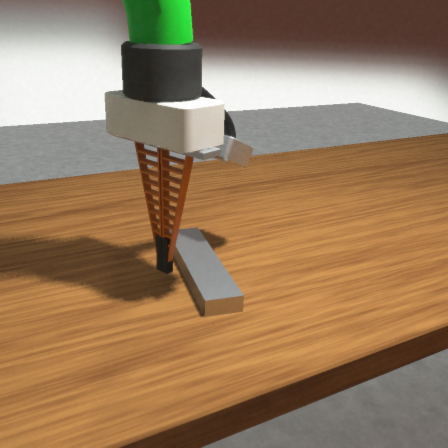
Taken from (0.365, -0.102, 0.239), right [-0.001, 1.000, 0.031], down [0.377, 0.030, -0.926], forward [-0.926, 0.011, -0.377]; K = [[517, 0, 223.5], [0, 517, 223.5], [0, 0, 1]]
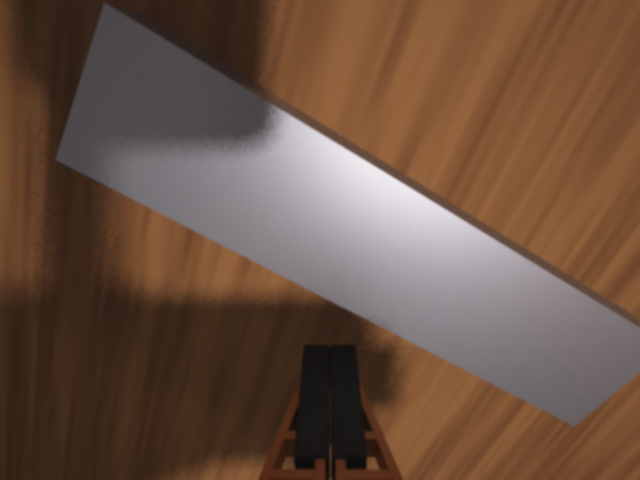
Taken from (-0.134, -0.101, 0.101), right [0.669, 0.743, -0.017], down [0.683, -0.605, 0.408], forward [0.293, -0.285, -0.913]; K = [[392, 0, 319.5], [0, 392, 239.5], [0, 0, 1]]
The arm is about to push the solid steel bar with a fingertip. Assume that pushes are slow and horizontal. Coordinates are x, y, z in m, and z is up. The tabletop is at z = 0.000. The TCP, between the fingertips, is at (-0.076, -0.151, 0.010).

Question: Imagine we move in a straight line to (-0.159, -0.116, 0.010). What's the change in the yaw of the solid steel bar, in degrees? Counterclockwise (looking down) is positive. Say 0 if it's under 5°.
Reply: -24

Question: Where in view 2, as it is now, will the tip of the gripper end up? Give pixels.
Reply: (189, 22)

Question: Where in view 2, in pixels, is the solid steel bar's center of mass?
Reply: (387, 247)
